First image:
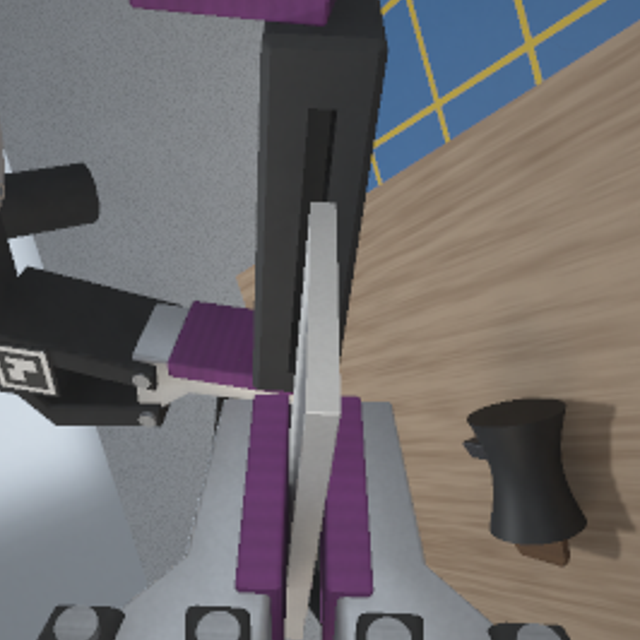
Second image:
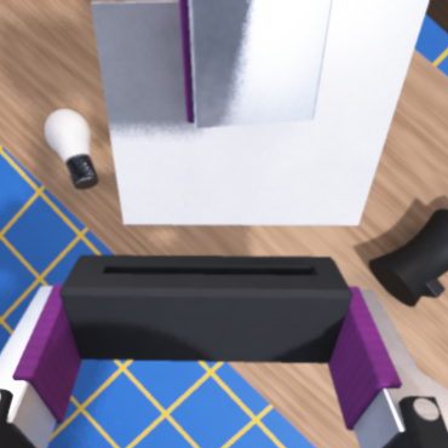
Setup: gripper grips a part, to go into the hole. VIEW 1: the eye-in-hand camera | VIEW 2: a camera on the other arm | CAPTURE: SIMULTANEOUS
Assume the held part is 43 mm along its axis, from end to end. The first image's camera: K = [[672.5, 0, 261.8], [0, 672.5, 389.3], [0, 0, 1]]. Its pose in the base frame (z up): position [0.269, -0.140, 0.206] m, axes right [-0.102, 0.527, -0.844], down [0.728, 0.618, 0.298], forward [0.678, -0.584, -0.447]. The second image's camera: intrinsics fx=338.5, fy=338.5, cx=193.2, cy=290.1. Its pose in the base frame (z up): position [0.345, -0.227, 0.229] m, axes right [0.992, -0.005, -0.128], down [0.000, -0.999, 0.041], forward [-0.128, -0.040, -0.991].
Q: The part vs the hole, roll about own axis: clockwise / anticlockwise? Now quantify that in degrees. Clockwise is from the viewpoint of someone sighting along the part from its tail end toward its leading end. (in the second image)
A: 0.0 degrees
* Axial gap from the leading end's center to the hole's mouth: 14.4 mm
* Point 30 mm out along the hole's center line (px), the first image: (305,374)

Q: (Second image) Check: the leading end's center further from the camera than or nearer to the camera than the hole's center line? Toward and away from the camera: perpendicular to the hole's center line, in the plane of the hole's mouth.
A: Further

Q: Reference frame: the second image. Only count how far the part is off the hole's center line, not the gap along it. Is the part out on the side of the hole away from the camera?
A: Yes

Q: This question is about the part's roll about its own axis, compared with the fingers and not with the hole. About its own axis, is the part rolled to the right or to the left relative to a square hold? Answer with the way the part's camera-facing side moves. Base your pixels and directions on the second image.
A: Left
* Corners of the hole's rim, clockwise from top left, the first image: (308,108), (337,109), (308,374), (287,372)
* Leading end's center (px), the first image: (308,343)
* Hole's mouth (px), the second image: (209,269)
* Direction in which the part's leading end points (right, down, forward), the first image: [0.06, -0.72, 0.69]
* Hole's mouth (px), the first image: (308,263)

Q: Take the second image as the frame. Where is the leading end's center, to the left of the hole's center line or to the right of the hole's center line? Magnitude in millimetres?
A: 7.4 mm right

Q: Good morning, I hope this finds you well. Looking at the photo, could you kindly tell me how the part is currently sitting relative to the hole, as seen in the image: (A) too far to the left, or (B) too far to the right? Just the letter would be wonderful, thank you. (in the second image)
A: B
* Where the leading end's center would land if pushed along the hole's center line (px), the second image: (235,268)
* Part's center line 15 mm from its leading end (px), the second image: (243,162)
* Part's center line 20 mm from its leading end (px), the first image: (306,426)
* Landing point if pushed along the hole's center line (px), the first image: (309,294)
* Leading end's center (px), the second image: (239,221)
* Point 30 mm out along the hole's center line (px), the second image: (211,160)
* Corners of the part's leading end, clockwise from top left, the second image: (126,218), (352,218), (358,225), (123,224)
